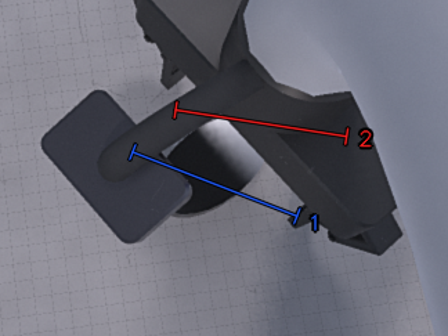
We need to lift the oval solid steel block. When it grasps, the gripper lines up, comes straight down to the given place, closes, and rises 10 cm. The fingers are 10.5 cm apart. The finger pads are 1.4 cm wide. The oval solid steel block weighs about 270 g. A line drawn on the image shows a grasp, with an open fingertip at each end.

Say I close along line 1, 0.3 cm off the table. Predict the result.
It's held firmly, and lifts cleanly.
